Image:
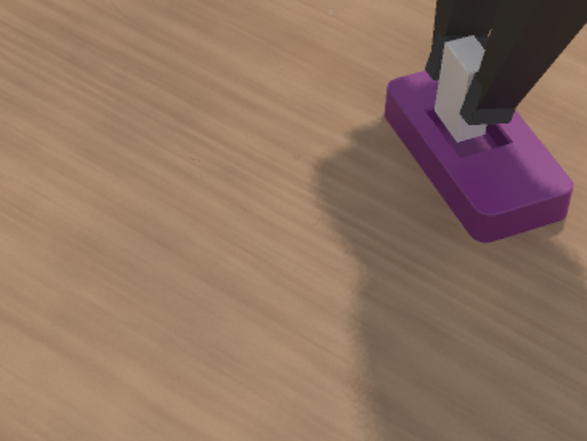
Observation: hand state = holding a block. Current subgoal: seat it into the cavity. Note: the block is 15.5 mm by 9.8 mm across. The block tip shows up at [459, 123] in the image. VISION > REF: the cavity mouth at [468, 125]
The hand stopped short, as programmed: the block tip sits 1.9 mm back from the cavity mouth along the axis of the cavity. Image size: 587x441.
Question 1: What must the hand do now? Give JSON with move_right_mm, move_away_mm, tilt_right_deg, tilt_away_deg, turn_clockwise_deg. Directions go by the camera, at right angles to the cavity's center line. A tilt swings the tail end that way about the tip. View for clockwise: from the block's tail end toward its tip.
{"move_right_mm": 2.9, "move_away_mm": 1.8, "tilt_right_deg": -1, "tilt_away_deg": 2, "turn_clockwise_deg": 0}
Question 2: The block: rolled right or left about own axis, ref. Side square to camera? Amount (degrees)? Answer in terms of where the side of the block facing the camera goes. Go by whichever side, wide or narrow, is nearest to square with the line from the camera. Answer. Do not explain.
Right, 34.5 degrees
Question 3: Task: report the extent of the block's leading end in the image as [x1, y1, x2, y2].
[436, 105, 482, 142]
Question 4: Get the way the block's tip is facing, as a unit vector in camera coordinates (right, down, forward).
[-0.06, 0.62, 0.78]
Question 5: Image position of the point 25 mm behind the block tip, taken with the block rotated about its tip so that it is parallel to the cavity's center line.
[468, 60]
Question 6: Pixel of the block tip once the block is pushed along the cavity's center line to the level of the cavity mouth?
[458, 128]
